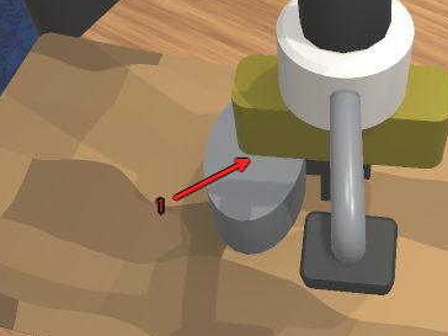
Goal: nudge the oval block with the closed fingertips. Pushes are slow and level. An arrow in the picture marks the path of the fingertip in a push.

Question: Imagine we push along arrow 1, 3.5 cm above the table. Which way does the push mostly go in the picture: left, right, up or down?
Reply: right

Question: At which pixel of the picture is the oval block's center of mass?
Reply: (257, 168)

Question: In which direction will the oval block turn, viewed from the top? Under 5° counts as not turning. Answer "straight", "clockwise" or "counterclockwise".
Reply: straight
